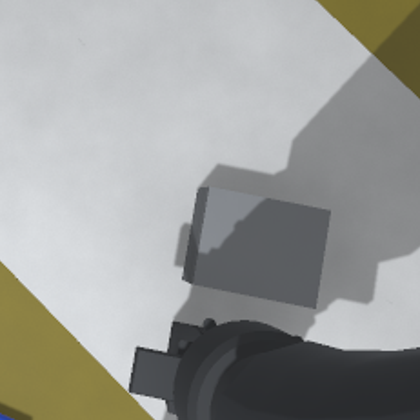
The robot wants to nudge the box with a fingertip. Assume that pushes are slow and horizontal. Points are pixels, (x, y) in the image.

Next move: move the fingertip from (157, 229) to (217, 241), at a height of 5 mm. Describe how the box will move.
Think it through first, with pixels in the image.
In the image, it goes mostly right.
The center of mass is at (254, 246). Projected to the push's height, it's at (249, 245).
The push's line passes through the center of mass.
Pushing right, through the center of mass, slides it with almost no turn.
Answer: It slides along with almost no turn.
